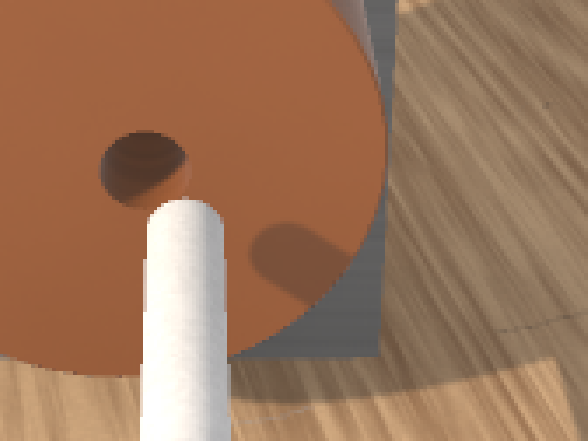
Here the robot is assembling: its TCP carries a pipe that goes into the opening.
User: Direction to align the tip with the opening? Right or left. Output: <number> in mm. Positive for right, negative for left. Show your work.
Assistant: Tip at [185, 231], opening at [145, 170]
Gap along the axis ≈ 6.4 mm
Pushed straight in, it lands at [184, 189]
Its miss has a component of 39.7 px right
Scale that way ≈ 11.28 px/mm
Offset = 39.7 / 11.28 = 3.5 mm
So: -3.5

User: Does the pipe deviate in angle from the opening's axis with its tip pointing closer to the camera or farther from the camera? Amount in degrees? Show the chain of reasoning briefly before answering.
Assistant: Tip at [185, 231]
20 mm back along its center line: [185, 381]
If it were straight, that would be at [187, 381]
The difference has a component of 0.0 px farther from the camera
At about 10.59 px/mm, that's 0.0 / 10.59 = 0.0 mm
Its tail end leans asin(0.0 / 20) = 0° that way
So: 0 deg

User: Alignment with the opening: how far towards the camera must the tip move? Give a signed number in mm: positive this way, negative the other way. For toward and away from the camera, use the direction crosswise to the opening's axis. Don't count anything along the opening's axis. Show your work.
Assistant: Tip at [185, 231], opening at [145, 170]
Gap along the axis ≈ 6.4 mm
Pushed straight in, it lands at [184, 189]
Its miss has a component of 18.8 px farther from the camera
Scale that way ≈ 9.58 px/mm
Offset = 18.8 / 9.58 = 2.0 mm
So: 2.0

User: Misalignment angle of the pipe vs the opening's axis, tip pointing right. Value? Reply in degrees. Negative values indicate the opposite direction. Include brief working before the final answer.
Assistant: Tip at [185, 231]
20 mm back along its center line: [185, 381]
If it were straight, that would be at [187, 381]
The difference has a component of 2.0 px left
At about 13.17 px/mm, that's 2.0 / 13.17 = 0.2 mm
Its tail end leans asin(0.2 / 20) = 1° that way, so its tip points right
So: 1

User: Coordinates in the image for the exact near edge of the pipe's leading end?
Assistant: [185, 198]
